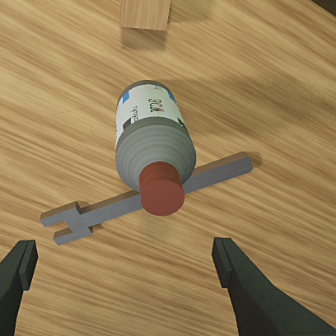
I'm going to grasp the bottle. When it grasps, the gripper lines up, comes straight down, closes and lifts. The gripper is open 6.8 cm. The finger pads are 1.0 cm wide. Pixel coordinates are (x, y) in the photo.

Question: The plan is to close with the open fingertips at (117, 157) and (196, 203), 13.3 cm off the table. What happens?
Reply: It's held firmly, and lifts cleanly.
